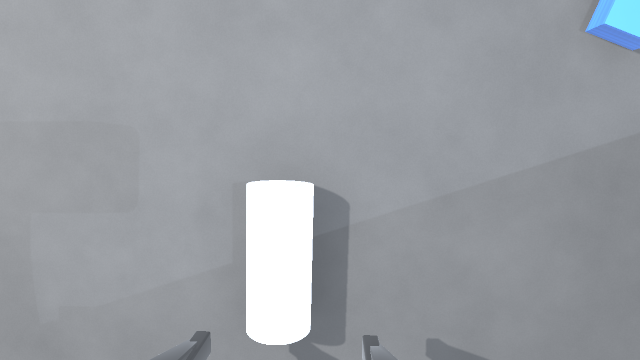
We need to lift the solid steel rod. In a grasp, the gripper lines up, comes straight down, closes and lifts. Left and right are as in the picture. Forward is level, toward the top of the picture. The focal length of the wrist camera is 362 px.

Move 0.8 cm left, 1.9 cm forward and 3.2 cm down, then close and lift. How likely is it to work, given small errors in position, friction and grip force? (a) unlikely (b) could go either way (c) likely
c

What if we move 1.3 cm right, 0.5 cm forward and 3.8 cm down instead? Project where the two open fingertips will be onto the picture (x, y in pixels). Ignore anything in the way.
(257, 295) and (381, 298)
